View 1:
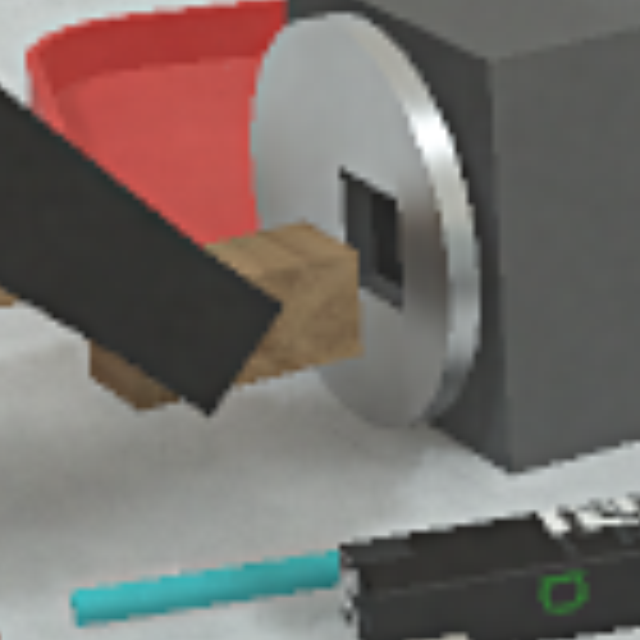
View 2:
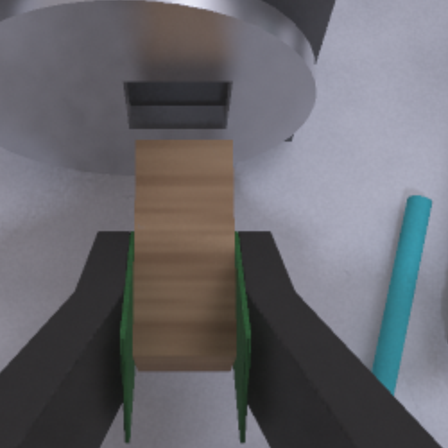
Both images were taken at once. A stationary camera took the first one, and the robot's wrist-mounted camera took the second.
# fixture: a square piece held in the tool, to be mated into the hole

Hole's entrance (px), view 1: (372, 240)
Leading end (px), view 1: (334, 287)
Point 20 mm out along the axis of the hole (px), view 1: (257, 267)
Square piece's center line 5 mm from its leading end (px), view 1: (305, 294)
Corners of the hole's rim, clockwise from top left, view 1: (339, 167), (397, 199), (404, 313), (347, 279)
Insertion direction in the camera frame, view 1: [0.89, -0.23, 0.40]
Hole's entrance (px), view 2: (177, 106)
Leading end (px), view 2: (184, 158)
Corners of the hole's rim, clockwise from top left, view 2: (122, 81), (232, 81), (226, 129), (129, 129)
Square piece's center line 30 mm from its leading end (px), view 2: (184, 317)
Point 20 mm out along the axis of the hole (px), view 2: (177, 211)
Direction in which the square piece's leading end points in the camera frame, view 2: [0.00, -0.97, 0.25]
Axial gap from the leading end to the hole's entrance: 0.77 cm
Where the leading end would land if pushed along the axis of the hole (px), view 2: (183, 120)
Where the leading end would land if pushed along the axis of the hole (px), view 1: (377, 276)
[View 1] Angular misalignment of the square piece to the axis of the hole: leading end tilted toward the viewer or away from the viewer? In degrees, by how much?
0°
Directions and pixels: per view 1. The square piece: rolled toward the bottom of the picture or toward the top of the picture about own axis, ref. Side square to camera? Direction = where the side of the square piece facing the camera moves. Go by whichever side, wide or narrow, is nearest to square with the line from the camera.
Down
